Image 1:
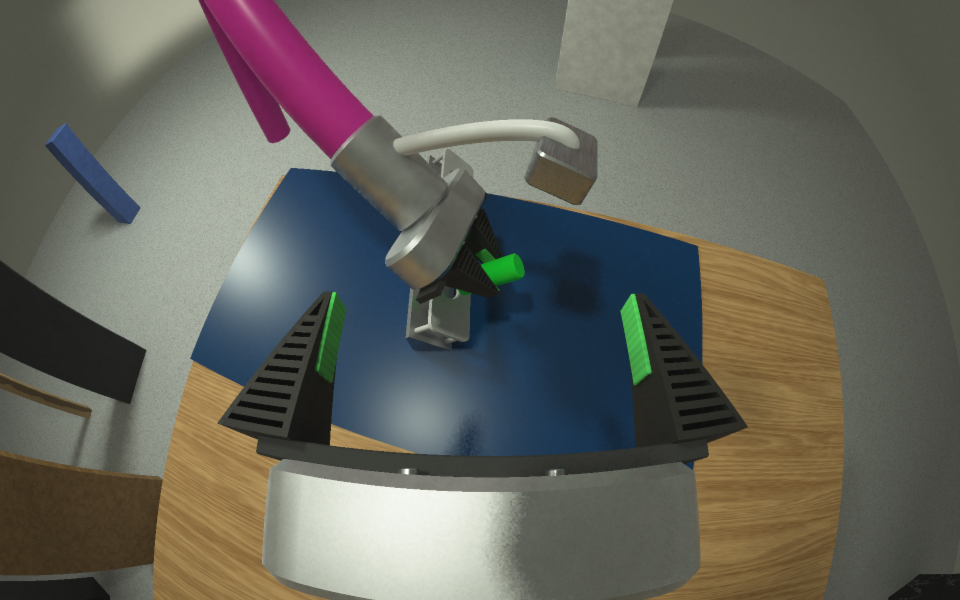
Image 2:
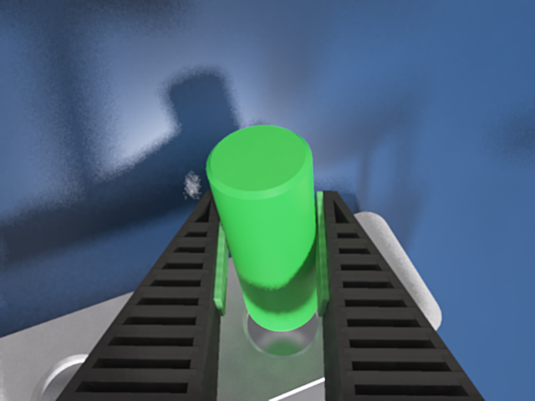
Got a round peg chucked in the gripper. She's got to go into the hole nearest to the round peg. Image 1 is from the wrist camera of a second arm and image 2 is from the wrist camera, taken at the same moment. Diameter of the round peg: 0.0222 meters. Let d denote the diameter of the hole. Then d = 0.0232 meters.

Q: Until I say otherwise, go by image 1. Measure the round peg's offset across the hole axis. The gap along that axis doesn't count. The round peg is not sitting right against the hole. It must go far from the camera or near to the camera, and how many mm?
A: Near to the camera, by 1.0 mm.
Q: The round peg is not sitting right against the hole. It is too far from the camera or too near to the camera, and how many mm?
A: Too far from the camera, by 1.0 mm.
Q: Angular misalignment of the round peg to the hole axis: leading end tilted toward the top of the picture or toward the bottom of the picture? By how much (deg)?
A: Up, 3 degrees
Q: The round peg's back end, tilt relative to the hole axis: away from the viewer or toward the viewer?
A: Away
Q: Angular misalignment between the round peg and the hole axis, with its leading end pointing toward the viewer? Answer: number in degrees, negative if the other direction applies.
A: 7
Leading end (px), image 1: [461, 284]
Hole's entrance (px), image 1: [450, 286]
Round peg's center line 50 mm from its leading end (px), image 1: [509, 268]
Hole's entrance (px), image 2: [282, 318]
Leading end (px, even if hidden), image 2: [282, 298]
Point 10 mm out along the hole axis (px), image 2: [281, 306]
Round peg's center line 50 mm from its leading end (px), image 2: [263, 185]
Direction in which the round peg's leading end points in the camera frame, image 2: [0.11, 0.66, 0.74]
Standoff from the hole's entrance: 11.2 mm
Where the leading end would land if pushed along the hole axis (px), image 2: [282, 311]
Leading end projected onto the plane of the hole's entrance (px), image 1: [452, 287]
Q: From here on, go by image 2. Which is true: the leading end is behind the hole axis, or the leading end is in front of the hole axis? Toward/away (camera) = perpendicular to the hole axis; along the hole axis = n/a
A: Behind
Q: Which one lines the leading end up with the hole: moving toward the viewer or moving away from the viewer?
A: Toward
